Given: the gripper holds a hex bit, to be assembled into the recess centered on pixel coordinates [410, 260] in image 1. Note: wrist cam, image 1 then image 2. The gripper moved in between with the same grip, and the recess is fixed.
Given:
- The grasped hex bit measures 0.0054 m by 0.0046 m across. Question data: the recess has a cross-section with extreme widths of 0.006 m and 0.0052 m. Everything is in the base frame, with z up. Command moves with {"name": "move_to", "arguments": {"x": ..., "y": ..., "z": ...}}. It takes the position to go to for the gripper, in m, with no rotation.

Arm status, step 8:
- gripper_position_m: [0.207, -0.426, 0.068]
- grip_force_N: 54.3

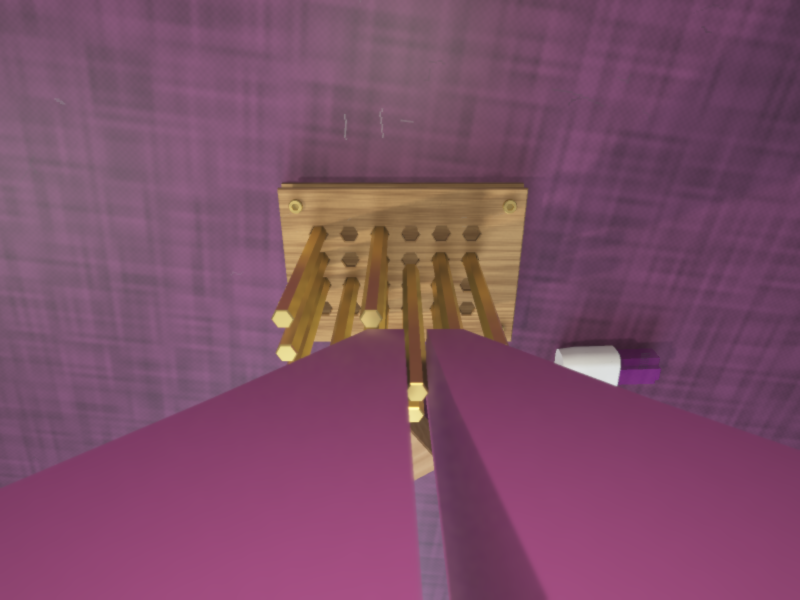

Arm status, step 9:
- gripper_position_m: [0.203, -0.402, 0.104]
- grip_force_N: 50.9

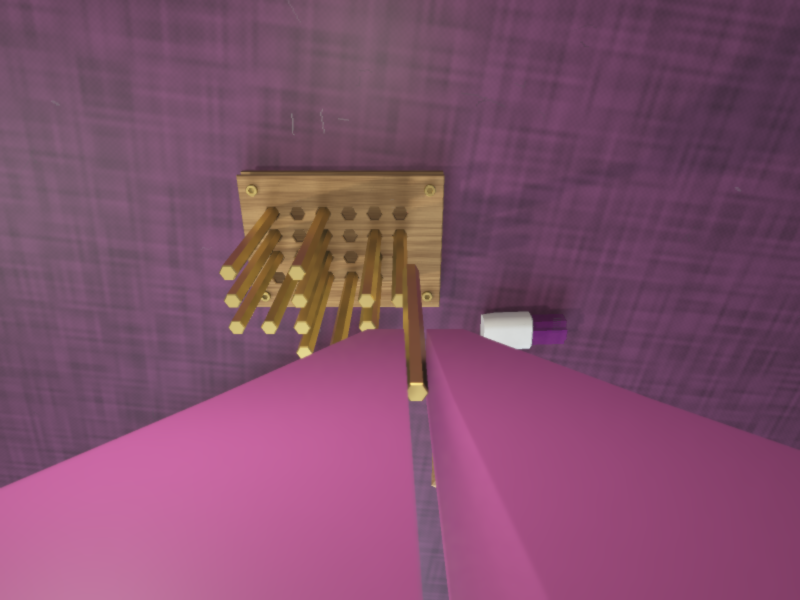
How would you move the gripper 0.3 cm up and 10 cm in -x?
{"name": "move_to", "arguments": {"x": 0.103, "y": -0.402, "z": 0.107}}

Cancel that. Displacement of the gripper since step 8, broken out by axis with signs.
[-0.004, 0.024, 0.036]
